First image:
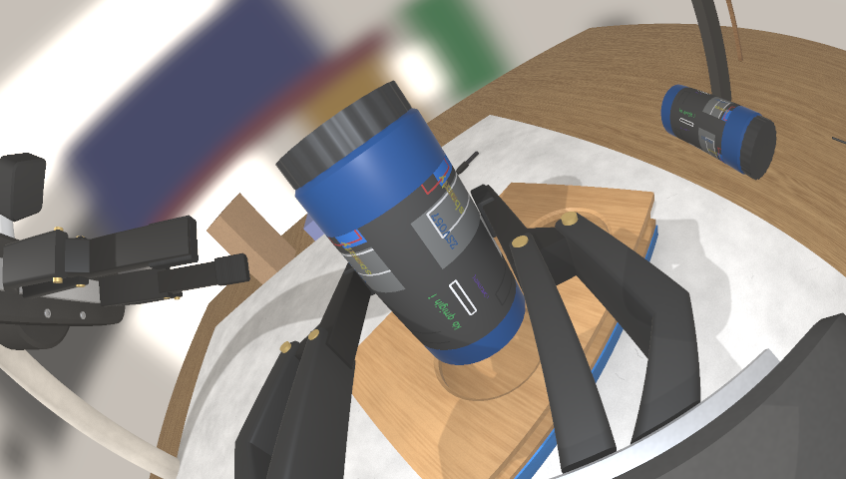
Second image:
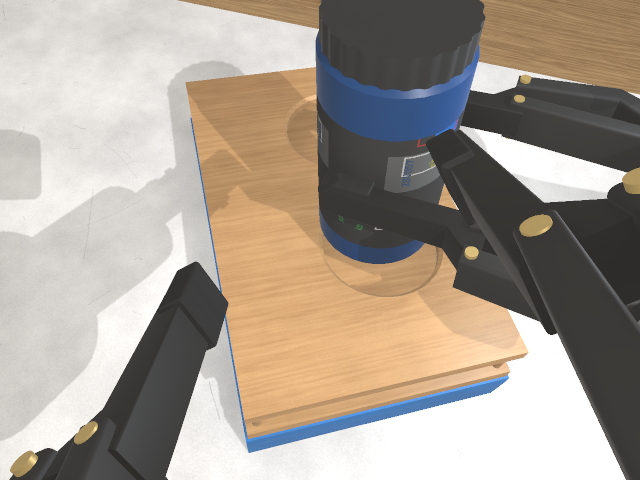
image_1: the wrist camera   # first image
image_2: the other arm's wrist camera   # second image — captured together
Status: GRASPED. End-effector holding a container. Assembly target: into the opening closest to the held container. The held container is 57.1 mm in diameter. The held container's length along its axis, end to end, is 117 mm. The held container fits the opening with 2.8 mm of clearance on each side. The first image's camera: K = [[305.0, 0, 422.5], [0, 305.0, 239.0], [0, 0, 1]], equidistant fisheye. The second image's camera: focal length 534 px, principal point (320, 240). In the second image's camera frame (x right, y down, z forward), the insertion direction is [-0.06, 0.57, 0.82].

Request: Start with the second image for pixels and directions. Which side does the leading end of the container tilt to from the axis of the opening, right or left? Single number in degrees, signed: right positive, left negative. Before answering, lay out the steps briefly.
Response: Leading end at (375, 218)
50 mm back along its center line: (383, 149)
If it were straight, that would be at (391, 148)
The difference has a component of 7.3 px left
At about 2.32 px/mm, that's 7.3 / 2.32 = 3.1 mm
Its tail end leans asin(3.1 / 50) = 4° that way, so its leading end points right
=> 4
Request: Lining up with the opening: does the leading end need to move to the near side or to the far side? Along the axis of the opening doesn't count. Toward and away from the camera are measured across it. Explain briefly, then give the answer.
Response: The second image: leading end at (375, 218), opening at (381, 241)
The first image: leading end at (475, 320), opening at (487, 345)
Let g be the gap along the axis, d the offset away from the second image's camera, and s the offset to the right in the second image
s ≈ -5.9 mm
In the second image it looks 10.8 mm out along the axis: 0.59 g + 0.81 d + 0.01 s = 10.8
In the first image it looks 2.2 mm across the axis (right is positive): 0.99 d - 0.13 s = 2.2
Solving: g = 16.4 mm, d = 1.4 mm
=> near side
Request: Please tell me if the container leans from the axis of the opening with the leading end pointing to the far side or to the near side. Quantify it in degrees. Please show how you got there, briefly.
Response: Leading end at (375, 218)
50 mm back along its center line: (383, 149)
If it were straight, that would be at (391, 148)
The difference has a component of 2.4 px to the near side
At about 1.65 px/mm, that's 2.4 / 1.65 = 1.5 mm
Its tail end leans asin(1.5 / 50) = 2° that way, so its leading end points to the far side
=> 2° to the far side
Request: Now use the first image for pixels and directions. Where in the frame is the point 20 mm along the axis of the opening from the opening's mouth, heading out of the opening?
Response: (473, 325)
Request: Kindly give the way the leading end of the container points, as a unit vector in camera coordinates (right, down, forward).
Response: [0.52, 0.74, 0.43]
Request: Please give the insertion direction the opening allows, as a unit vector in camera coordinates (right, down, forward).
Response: [0.48, 0.73, 0.49]
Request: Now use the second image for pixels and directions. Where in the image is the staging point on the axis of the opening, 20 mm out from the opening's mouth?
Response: (387, 219)
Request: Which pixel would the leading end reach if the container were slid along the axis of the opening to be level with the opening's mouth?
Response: (370, 237)
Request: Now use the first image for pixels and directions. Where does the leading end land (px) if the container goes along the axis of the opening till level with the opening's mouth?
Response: (486, 336)
